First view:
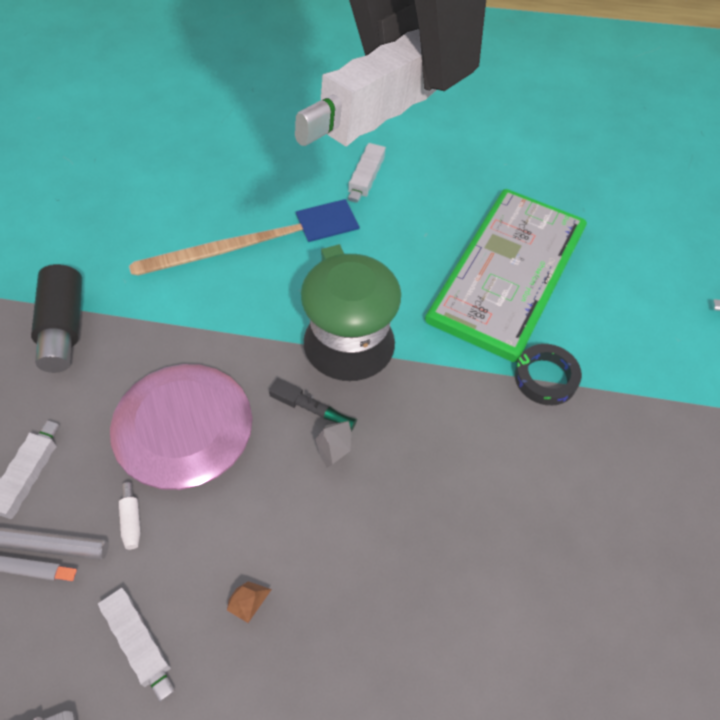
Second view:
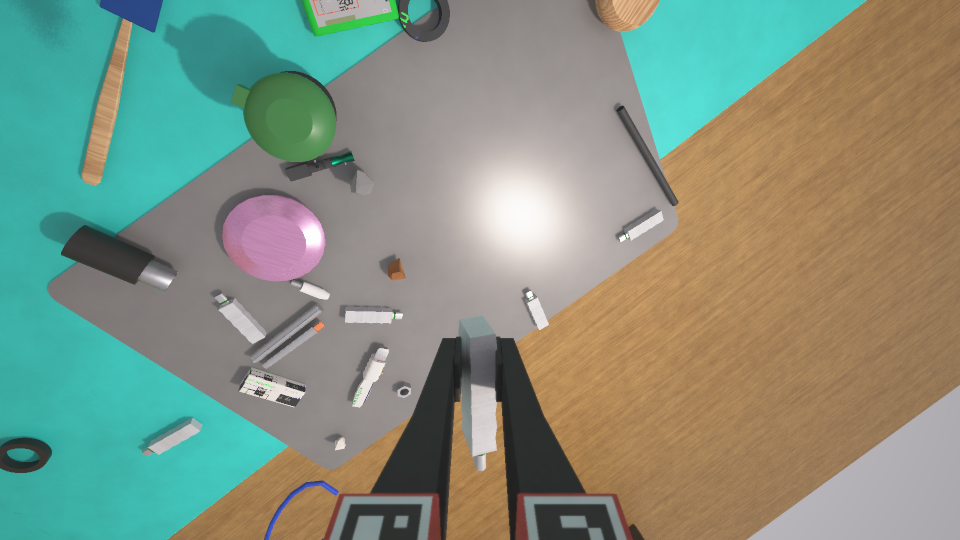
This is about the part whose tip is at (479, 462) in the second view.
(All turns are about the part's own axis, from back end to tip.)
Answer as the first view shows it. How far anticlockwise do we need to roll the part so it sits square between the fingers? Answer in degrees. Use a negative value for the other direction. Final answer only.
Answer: 17
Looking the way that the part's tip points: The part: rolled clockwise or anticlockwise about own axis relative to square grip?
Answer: Anticlockwise
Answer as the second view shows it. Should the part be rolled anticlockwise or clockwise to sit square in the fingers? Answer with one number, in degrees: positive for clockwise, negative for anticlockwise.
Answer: 17
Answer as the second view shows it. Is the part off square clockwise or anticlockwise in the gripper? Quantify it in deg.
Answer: 17° anticlockwise
